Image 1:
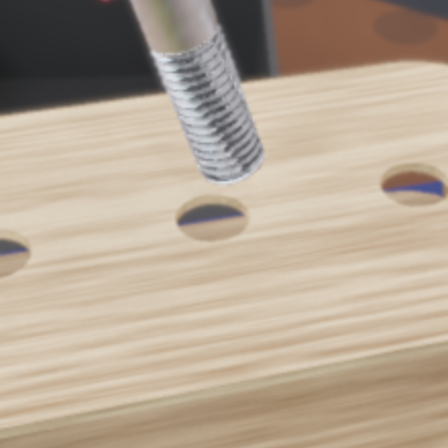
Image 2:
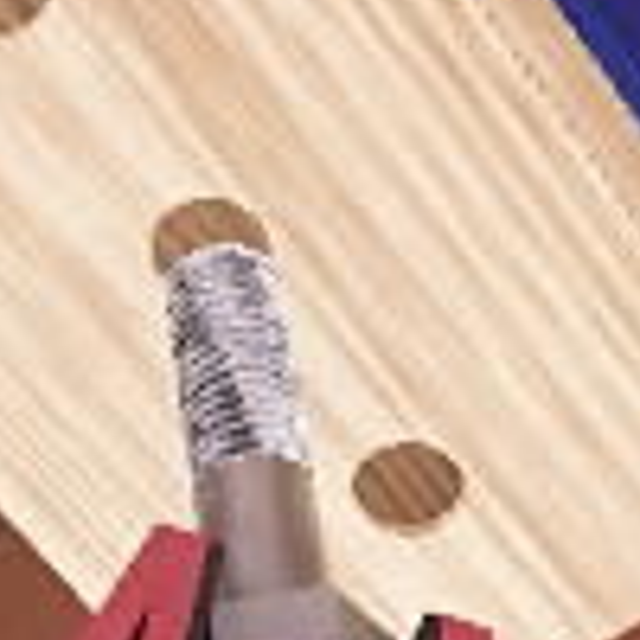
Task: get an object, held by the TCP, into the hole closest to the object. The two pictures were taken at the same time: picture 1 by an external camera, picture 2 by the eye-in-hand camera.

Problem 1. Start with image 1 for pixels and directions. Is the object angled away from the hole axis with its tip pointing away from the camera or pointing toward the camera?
away
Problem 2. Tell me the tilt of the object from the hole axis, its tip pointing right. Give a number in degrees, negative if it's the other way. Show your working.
Tip at (233, 163)
20 mm back along its center line: (192, 55)
If it were straight, that would be at (233, 46)
The difference has a component of 41.8 px left
At about 7.37 px/mm, that's 41.8 / 7.37 = 5.7 mm
Its rear end leans asin(5.7 / 20) = 17° that way, so its tip points right
So: +17
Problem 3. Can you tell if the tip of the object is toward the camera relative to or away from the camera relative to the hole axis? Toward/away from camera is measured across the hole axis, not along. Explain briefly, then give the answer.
Image 1: tip at (233, 163), hole at (212, 217)
Image 2: tip at (221, 282), hole at (210, 251)
Let g be the gap along the axis, d the offset away from image 1's camera, and s the offset to the right in image 1
s ≈ 3.0 mm
In image 1 it looks 7.6 mm out along the axis: 0.77 g + 0.63 d - 0.01 s = 7.6
In image 2 it looks 1.2 mm across the axis (right is positive): -0.88 d - 0.47 s = 1.2
Solving: g = 12.3 mm, d = -3.0 mm
So: toward
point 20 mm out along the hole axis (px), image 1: (212, 107)
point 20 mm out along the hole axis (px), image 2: (197, 368)
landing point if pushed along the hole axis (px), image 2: (228, 213)
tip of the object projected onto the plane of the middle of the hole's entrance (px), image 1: (232, 230)
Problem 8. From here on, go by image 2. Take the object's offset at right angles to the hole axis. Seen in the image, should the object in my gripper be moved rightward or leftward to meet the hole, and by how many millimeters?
Leftward, 1.3 mm
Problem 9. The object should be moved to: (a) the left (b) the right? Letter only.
a
